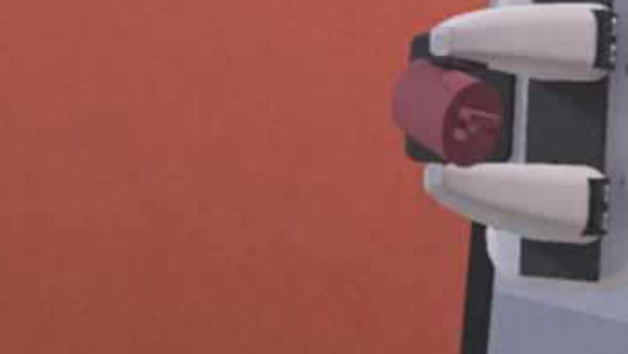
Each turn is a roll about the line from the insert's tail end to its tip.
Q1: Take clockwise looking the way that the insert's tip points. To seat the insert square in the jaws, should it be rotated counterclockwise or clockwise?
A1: Clockwise
